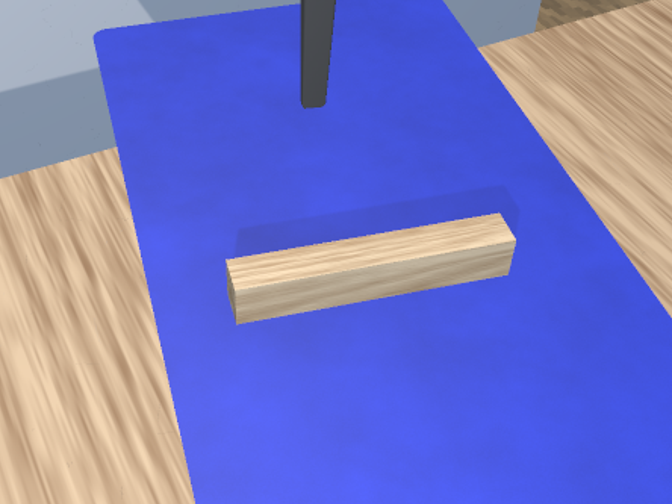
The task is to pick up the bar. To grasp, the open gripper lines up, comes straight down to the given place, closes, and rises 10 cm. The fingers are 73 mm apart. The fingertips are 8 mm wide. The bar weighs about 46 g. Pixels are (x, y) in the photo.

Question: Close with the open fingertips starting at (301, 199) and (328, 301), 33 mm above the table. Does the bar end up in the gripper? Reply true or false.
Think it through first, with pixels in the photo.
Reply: Way in: clear.
Between the pads: nothing. They close 9 mm short of it.
Answer: false
